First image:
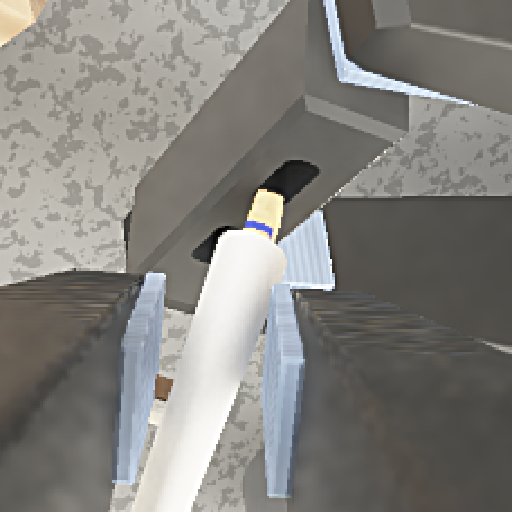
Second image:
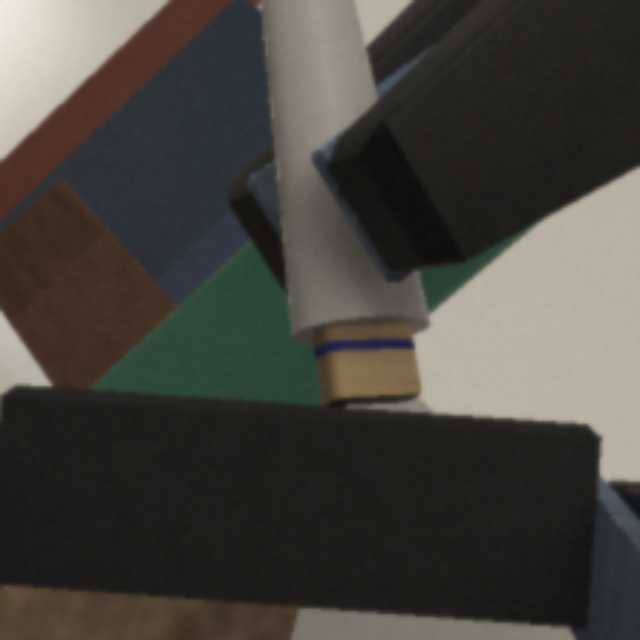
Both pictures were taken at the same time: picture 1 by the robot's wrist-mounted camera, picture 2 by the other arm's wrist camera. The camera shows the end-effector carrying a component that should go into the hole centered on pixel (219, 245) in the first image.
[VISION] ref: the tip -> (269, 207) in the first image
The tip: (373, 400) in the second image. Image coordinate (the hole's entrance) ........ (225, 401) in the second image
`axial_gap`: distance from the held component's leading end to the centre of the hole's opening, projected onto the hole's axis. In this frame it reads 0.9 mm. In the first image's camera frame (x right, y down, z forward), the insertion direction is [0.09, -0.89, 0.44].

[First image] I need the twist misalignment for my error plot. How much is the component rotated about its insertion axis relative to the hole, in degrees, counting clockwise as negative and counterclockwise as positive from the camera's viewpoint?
24°

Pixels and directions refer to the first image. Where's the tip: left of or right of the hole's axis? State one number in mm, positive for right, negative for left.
+5.4

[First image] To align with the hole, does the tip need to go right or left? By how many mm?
left, 5.4 mm

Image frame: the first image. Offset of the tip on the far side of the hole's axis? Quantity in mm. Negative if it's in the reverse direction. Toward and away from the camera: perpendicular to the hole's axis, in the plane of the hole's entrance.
-10.9

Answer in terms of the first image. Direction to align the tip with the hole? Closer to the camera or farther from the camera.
farther

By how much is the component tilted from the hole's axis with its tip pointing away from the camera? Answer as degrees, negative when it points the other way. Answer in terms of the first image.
-7

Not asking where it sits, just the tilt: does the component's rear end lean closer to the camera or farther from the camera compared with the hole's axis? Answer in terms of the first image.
farther

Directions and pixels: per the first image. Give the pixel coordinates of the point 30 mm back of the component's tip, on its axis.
(179, 458)

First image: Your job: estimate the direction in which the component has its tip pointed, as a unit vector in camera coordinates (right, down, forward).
[0.34, -0.89, 0.30]

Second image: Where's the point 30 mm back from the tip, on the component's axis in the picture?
(318, 63)

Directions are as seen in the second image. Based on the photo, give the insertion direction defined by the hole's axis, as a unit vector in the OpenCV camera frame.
[-0.07, 1.00, 0.03]

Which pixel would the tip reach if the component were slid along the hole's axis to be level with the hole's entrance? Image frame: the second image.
(372, 411)

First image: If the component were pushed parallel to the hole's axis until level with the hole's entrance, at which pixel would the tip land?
(269, 200)
